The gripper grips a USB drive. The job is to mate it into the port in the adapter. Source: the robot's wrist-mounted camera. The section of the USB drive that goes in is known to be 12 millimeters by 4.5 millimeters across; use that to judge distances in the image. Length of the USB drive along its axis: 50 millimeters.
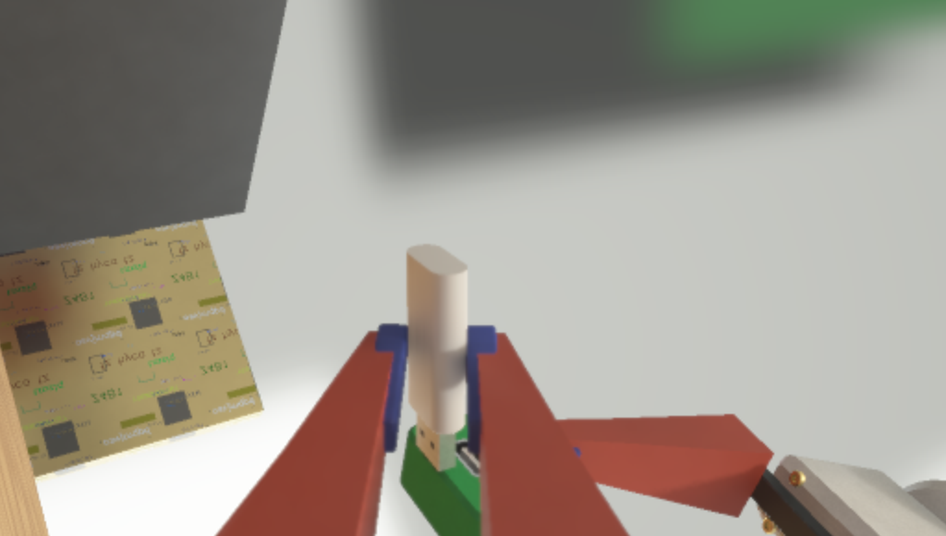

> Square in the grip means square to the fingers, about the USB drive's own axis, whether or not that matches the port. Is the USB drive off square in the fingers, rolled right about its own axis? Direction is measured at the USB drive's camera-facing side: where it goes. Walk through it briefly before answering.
Across its leading end, its midline runs from (427, 458) to (443, 453)
Square in the fingers, that would run from (426, 455) to (444, 455)
So it's rolled about 28° right
=> Yes

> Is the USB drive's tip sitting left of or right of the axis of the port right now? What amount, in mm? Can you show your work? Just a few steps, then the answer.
Leading end at (435, 455), port at (471, 457)
Gap along the axis ≈ 0.7 mm
Pushed straight in, it lands at (435, 458)
Its miss has a component of 35.3 px left
Scale that way ≈ 4.13 px/mm
Offset = 35.3 / 4.13 = 8.5 mm
=> 8.5 mm left

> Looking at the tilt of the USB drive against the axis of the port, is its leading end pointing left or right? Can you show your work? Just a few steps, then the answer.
Leading end at (435, 455)
50 mm back along its center line: (436, 260)
If it were straight, that would be at (472, 262)
The difference has a component of 35.6 px left
At about 4.84 px/mm, that's 35.6 / 4.84 = 7.4 mm
Its rear end leans asin(7.4 / 50) = 9° that way, so its leading end points right
=> Right

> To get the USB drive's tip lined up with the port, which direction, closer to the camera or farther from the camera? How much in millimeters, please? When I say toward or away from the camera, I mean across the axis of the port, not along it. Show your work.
Leading end at (435, 455), port at (471, 457)
Gap along the axis ≈ 0.7 mm
Pushed straight in, it lands at (435, 458)
Its miss has a component of 8.4 px closer to the camera
Scale that way ≈ 2.44 px/mm
Offset = 8.4 / 2.44 = 3.4 mm
=> 3.4 mm farther

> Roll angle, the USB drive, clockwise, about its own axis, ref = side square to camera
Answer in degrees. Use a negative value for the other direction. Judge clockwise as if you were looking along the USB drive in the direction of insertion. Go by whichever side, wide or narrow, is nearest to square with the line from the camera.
-27

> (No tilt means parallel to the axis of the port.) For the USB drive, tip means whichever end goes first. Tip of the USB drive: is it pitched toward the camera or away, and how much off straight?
Away, 2°

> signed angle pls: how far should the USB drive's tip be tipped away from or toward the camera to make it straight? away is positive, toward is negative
-2°

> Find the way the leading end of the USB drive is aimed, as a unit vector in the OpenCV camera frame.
[-0.01, 0.87, 0.49]

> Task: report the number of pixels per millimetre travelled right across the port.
4.1

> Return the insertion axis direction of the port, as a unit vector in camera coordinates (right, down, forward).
[-0.16, 0.87, 0.46]
